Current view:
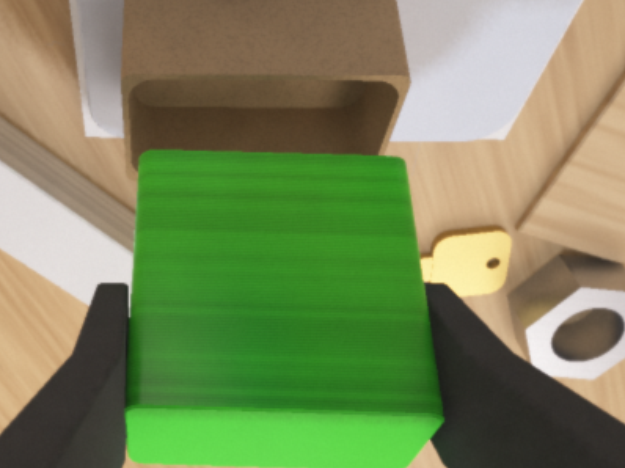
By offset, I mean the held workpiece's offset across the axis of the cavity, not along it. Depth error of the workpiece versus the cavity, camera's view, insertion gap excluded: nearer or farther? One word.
nearer

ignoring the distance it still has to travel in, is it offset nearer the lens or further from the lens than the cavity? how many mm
nearer the lens, 5.4 mm

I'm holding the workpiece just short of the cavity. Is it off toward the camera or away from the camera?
It's off toward the camera.

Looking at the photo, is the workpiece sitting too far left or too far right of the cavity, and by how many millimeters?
Too far right, 0.8 mm

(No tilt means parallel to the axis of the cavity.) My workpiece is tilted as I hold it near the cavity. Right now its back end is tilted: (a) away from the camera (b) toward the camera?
b
